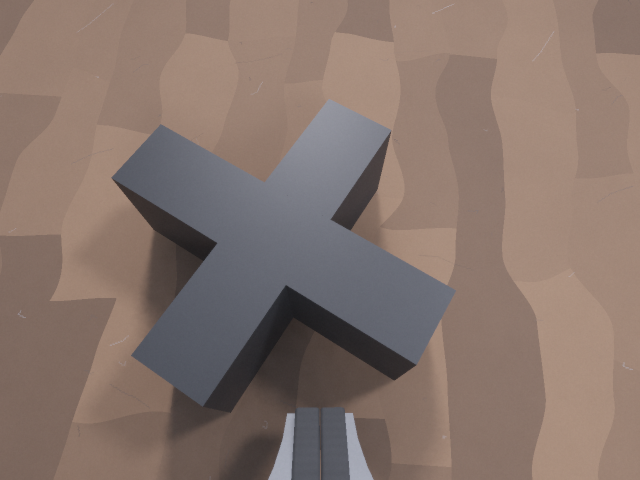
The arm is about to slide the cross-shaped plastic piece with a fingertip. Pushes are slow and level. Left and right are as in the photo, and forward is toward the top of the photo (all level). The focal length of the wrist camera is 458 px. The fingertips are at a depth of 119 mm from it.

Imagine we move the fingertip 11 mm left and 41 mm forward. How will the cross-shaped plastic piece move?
It slides along with almost no turn.

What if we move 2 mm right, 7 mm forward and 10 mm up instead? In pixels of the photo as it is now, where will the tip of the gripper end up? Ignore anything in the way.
(329, 390)
